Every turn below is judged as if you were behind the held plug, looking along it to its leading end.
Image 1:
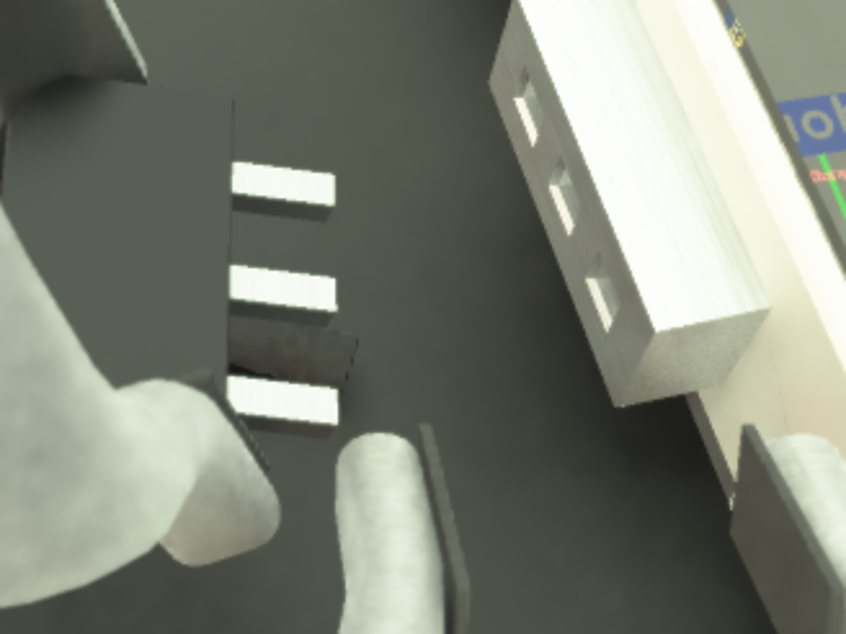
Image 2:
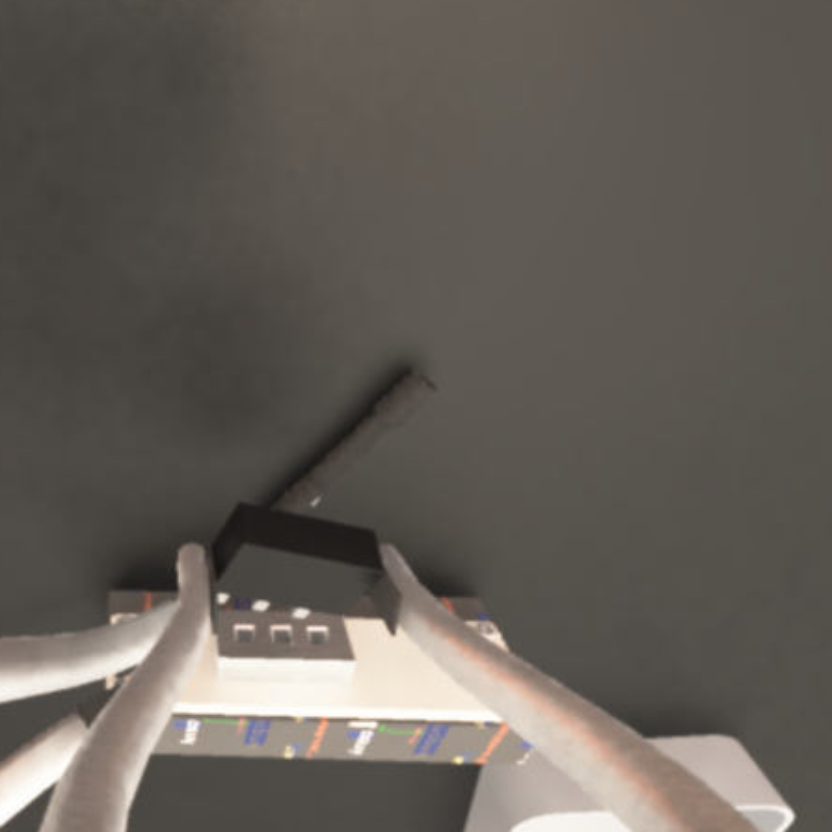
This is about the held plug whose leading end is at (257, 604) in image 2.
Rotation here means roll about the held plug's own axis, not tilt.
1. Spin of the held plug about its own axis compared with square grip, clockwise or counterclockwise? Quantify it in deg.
1.5° clockwise
